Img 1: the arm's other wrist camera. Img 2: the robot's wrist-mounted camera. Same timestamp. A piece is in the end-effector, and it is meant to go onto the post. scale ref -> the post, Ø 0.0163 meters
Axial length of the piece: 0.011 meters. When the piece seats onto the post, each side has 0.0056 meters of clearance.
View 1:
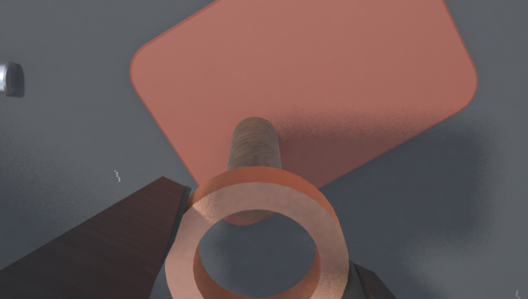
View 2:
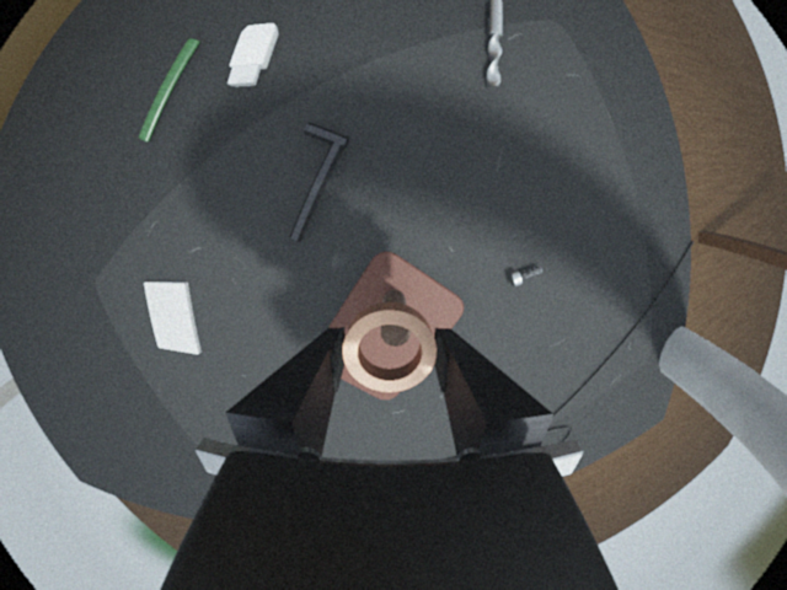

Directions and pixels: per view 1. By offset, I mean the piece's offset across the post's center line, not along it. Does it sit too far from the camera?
Yes.
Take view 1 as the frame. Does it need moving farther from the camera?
No.
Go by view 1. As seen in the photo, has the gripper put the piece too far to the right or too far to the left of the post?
It has put it too far to the right.
